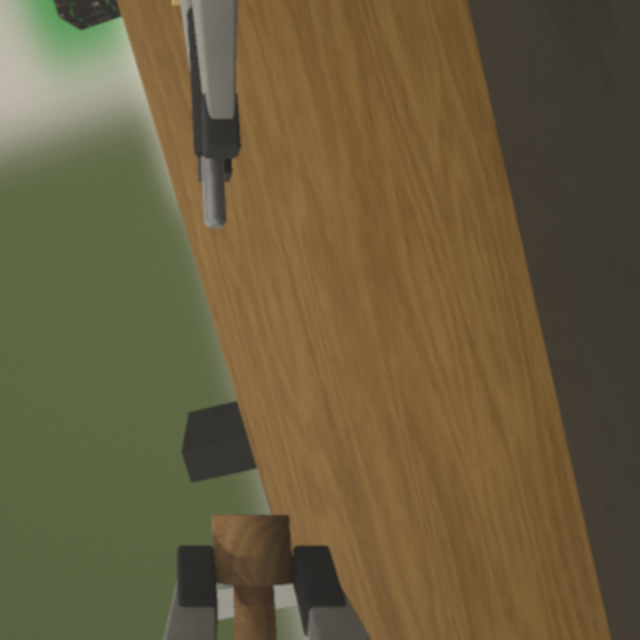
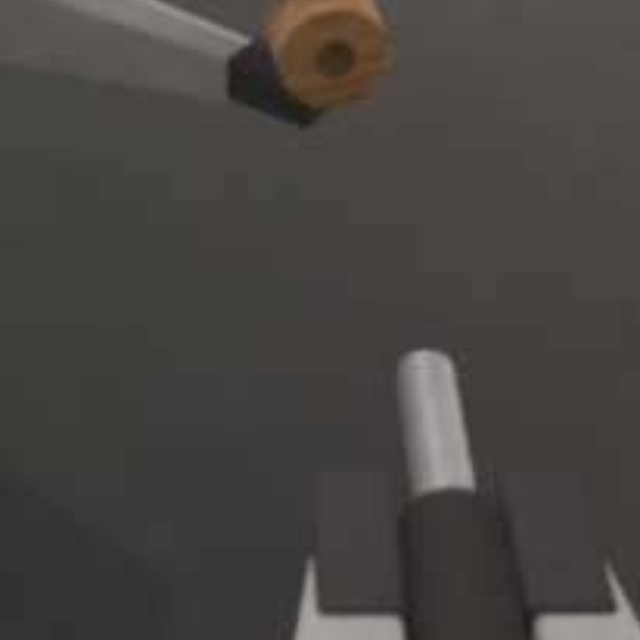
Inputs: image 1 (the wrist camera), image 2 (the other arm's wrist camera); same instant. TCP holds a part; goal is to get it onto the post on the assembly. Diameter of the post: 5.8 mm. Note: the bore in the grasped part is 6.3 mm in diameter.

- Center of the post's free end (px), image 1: [215, 226]
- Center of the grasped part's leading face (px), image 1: [250, 514]
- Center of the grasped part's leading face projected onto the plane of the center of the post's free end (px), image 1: [232, 220]
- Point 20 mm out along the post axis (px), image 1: [220, 305]
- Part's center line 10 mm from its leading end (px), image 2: [321, 24]
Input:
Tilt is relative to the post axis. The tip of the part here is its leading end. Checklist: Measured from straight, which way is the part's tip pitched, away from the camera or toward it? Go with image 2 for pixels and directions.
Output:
The tip is pitched 4° away from the camera.
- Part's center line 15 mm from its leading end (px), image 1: [253, 593]
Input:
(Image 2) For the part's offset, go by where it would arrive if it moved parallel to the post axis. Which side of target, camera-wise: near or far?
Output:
Far.
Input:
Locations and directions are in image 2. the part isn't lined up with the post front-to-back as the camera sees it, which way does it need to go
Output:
forward, toward the camera
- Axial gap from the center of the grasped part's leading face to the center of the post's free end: 6.72 cm
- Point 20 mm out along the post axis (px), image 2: [403, 242]
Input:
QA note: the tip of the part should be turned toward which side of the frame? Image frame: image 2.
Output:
Left
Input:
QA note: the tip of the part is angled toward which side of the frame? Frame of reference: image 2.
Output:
Right
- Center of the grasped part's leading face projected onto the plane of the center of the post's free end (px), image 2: [372, 394]
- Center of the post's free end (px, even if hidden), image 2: [423, 366]
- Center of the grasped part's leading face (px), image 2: [335, 59]
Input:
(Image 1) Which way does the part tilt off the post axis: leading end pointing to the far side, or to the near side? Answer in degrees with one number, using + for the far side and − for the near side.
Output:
8
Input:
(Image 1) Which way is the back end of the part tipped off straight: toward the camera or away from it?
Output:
The back end is tipped toward the camera.
